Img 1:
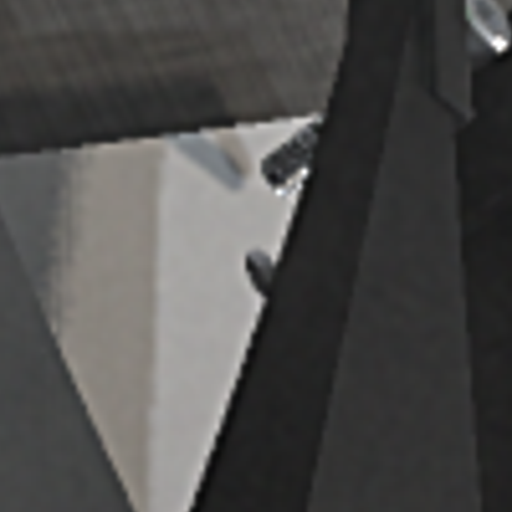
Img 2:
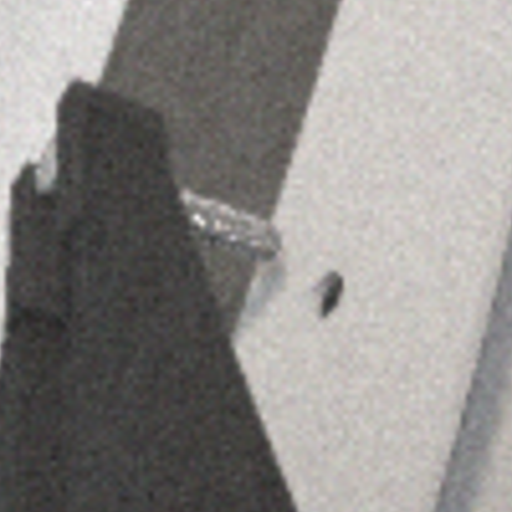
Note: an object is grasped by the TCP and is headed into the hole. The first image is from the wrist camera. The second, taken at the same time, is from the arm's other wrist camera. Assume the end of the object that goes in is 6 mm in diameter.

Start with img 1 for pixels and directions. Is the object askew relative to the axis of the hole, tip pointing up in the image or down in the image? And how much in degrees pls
down, 8 degrees

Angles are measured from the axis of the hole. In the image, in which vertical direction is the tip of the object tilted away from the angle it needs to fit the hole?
Down

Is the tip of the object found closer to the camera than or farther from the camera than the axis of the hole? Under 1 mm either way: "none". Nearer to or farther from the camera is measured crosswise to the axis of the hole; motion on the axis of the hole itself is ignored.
farther

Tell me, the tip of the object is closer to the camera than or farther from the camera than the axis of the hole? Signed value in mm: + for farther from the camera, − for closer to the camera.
+8.1

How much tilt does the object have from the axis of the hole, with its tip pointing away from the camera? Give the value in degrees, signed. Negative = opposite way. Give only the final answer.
+5

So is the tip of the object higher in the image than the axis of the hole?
yes

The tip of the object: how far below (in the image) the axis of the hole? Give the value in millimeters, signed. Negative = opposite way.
-10.0
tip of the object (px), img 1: [276, 178]
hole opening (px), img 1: [264, 274]
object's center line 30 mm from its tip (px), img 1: [448, 43]
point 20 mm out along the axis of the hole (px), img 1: [396, 207]
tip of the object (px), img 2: [274, 246]
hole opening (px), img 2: [325, 296]
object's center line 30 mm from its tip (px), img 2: [88, 176]
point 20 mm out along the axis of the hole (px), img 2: [212, 235]
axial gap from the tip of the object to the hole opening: 3.7 mm
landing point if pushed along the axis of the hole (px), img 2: [293, 256]
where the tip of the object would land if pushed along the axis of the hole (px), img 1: [254, 190]

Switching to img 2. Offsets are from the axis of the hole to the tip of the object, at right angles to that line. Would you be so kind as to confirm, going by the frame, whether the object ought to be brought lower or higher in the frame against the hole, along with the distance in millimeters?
Lower, 2.7 mm

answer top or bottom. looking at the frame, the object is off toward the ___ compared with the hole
top
